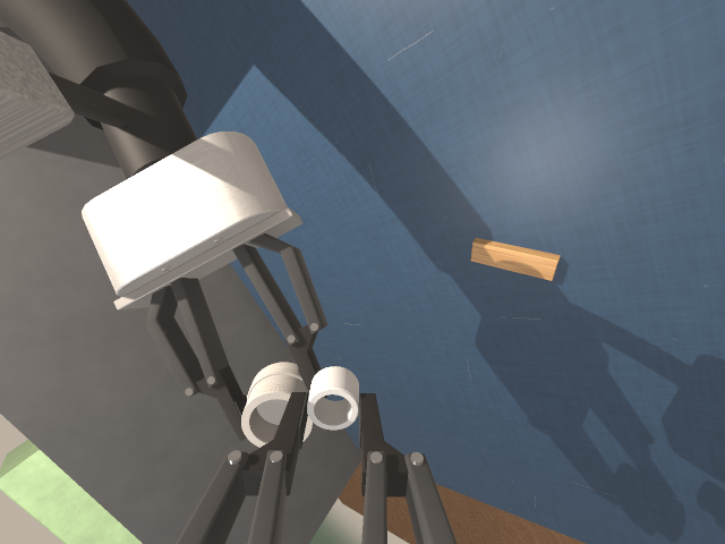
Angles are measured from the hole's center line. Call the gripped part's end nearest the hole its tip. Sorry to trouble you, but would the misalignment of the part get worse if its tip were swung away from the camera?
No
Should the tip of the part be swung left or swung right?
It should be swung left.
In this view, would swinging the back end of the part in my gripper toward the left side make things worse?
Yes
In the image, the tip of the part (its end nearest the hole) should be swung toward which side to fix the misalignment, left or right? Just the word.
left
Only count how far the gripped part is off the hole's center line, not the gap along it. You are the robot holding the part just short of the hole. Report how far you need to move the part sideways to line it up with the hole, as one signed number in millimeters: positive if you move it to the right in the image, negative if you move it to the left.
-28.0 mm
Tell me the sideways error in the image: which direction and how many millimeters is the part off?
Right, 28.0 mm
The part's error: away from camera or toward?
Toward the camera.
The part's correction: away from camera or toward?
Away from the camera.
